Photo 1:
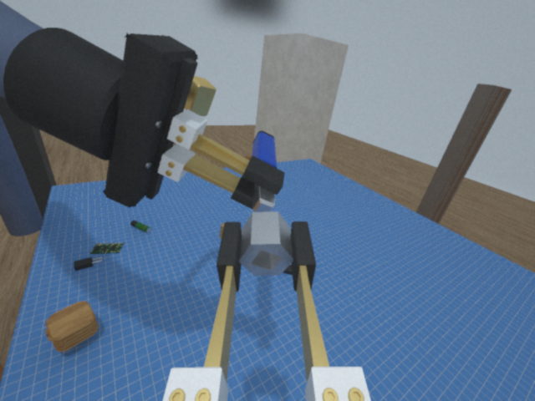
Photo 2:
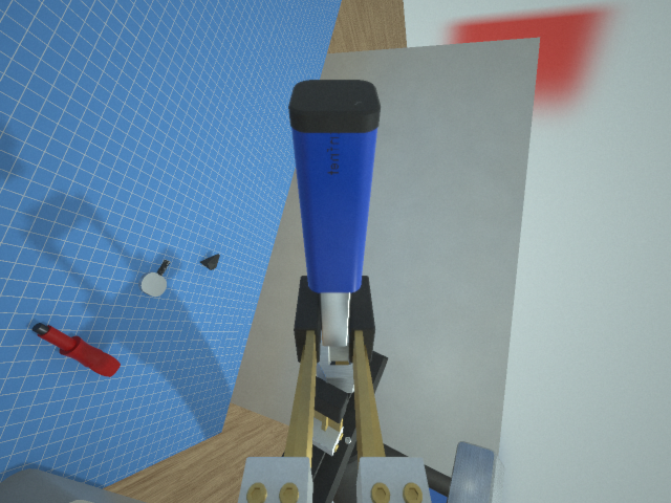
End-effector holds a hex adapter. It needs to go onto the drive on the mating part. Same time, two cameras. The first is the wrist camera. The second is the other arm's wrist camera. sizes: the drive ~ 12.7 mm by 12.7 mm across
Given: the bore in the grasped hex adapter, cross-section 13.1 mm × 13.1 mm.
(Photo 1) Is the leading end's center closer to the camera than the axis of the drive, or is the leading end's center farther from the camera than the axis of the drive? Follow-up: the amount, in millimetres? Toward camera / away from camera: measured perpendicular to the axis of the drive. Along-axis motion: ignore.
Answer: closer, 3 mm

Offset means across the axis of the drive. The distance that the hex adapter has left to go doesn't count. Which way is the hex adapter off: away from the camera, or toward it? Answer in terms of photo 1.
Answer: toward

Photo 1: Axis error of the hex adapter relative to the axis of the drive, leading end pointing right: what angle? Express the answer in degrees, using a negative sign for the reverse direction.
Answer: 0

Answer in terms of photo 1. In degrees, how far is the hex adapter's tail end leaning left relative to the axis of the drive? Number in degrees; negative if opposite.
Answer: 0
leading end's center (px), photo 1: (265, 227)
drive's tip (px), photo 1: (263, 209)
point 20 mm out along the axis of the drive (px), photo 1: (263, 229)
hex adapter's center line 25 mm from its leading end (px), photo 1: (266, 259)
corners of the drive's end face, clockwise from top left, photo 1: (260, 201), (273, 206), (267, 216), (254, 211)
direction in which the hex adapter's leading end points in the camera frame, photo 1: [-0.01, -0.59, 0.81]
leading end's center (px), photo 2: (339, 353)
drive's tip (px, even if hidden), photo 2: (334, 336)
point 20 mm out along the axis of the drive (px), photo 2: (334, 352)
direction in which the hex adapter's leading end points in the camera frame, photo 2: [0.00, -0.69, -0.72]
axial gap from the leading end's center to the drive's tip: 21 mm
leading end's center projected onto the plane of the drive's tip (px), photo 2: (340, 336)
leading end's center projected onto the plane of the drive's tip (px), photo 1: (265, 206)
